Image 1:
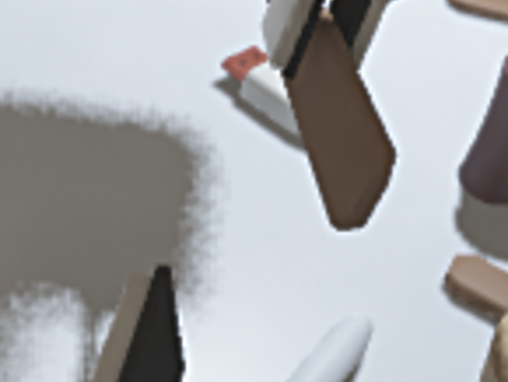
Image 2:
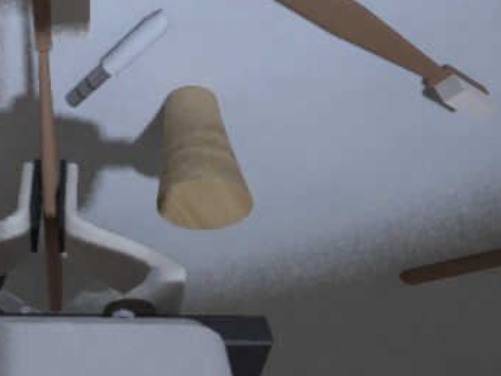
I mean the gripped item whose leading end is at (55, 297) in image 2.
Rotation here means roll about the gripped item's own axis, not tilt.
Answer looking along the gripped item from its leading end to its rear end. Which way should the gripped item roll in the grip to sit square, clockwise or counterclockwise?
counterclockwise
